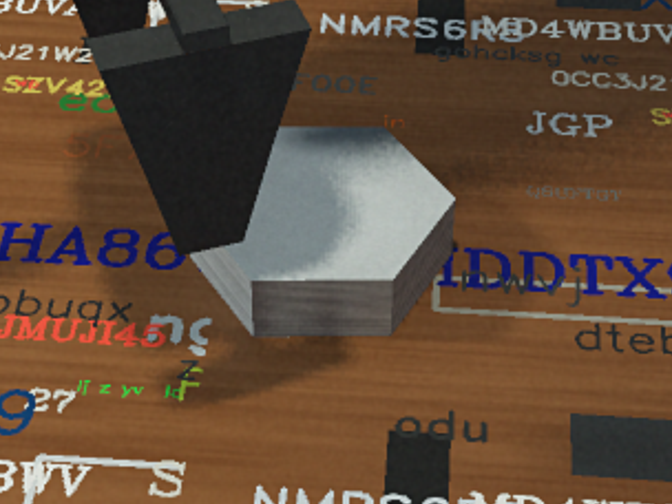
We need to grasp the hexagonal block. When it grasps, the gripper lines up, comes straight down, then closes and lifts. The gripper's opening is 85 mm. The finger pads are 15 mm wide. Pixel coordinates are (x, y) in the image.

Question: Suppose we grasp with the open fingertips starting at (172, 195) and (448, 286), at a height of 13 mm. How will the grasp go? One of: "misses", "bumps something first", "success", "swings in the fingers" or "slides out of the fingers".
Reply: success
